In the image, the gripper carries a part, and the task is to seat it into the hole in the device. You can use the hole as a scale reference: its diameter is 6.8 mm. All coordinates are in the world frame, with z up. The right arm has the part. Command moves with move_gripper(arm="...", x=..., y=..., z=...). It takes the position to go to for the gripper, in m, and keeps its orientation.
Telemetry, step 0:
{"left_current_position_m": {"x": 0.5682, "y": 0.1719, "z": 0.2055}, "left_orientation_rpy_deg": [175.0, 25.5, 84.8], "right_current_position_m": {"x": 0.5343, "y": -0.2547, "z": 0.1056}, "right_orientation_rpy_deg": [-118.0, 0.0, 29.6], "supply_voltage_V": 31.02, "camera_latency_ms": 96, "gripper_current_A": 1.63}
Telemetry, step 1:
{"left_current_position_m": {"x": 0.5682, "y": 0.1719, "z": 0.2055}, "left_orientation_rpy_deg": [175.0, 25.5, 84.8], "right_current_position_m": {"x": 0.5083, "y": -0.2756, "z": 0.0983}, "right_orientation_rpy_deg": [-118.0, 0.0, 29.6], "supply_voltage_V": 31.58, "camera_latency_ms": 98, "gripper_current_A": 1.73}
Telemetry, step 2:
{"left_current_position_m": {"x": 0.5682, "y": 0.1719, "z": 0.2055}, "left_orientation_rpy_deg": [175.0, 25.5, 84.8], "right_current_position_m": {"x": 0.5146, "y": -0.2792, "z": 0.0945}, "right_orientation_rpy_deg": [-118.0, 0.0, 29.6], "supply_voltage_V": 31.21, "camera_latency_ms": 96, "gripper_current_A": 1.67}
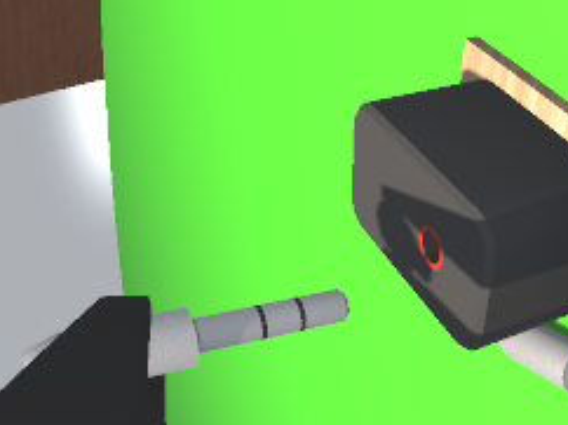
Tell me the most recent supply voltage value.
31.21 V

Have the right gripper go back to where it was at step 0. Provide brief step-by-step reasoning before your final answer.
Now at {"x": 0.5146, "y": -0.2792, "z": 0.0945}
Move by {"x": 0.0197, "y": 0.0245, "z": 0.0111}
x: 0.5146 + 0.0197 = 0.5343
y: -0.2792 + 0.0245 = -0.2547
z: 0.0945 + 0.0111 = 0.1056
=> move_gripper(arm="right", x=0.5343, y=-0.2547, z=0.1056)

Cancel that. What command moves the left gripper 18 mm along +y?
move_gripper(arm="left", x=0.5682, y=0.1899, z=0.2055)

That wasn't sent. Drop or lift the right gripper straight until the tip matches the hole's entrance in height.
move_gripper(arm="right", x=0.5146, y=-0.2792, z=0.0744)
